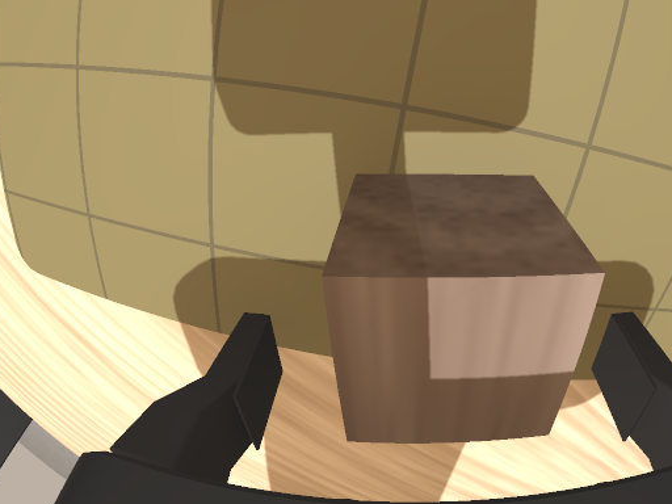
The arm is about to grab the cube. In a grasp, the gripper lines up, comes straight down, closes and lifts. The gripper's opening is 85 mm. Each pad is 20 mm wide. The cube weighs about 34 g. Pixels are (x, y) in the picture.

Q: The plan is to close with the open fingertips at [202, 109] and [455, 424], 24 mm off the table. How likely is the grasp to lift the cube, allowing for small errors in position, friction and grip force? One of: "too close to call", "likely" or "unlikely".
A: too close to call
